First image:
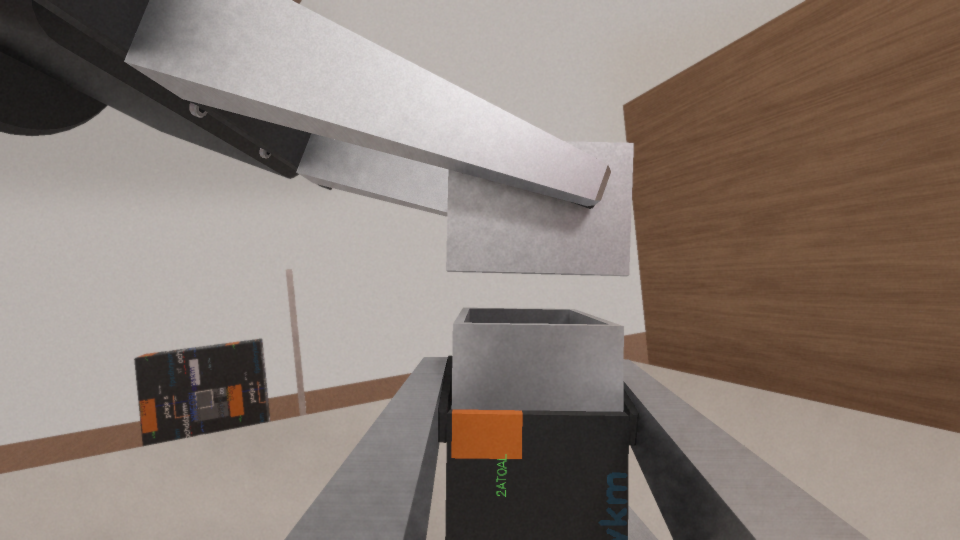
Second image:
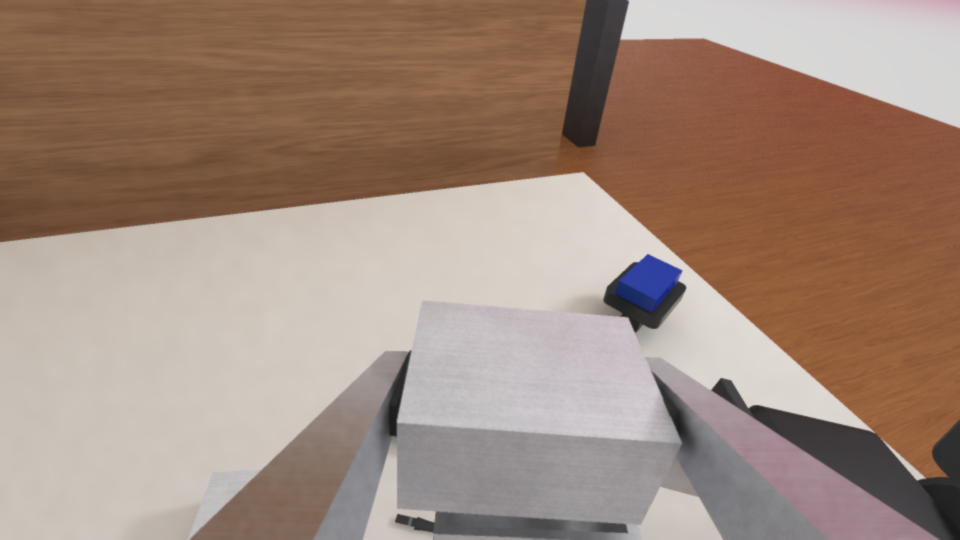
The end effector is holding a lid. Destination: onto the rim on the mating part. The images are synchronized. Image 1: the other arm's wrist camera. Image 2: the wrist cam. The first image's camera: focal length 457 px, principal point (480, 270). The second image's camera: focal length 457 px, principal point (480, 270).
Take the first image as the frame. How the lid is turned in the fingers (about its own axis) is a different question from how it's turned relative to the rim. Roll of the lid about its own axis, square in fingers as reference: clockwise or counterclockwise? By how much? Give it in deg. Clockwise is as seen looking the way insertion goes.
0°
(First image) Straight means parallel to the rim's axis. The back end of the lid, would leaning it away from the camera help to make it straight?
Yes
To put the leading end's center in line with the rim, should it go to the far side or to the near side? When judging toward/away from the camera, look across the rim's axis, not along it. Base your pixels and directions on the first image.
Near side
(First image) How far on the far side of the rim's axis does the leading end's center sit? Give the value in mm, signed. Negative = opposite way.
+5.8
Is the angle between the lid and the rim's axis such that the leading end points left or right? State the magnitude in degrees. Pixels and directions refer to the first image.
1° left
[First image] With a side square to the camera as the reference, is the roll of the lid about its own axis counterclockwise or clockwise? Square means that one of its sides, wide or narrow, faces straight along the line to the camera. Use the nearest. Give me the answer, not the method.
Counterclockwise
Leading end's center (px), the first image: (525, 270)
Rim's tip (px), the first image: (526, 314)
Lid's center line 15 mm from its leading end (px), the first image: (527, 216)
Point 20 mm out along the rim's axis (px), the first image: (527, 238)
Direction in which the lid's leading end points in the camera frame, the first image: [-0.03, 1.00, 0.03]
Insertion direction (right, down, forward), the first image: [-0.01, 1.00, -0.02]
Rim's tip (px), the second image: (532, 471)
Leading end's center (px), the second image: (515, 442)
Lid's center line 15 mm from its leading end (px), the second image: (523, 402)
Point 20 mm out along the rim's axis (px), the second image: (541, 423)
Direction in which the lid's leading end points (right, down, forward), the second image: [-0.09, 0.85, 0.52]
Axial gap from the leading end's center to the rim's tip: 11.7 mm
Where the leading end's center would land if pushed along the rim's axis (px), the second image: (511, 470)
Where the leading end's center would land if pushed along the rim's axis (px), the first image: (525, 313)
